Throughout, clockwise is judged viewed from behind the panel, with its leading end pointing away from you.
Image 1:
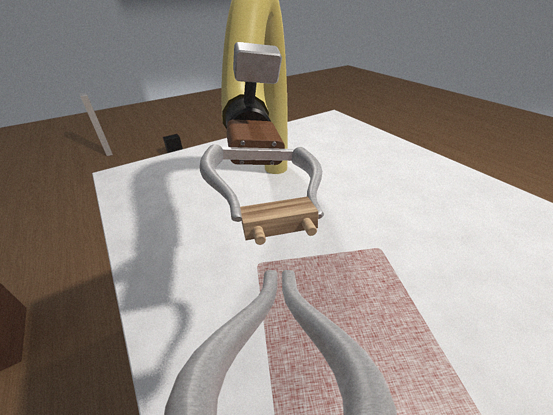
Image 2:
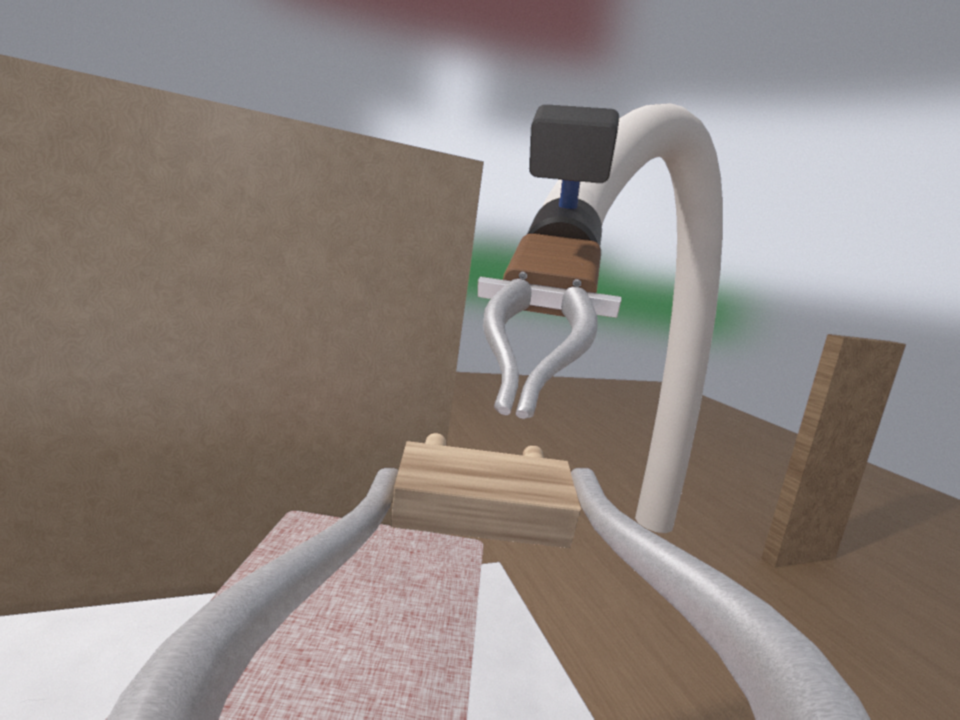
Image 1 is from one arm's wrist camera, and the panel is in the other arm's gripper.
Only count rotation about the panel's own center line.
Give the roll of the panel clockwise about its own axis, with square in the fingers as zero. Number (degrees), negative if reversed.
8
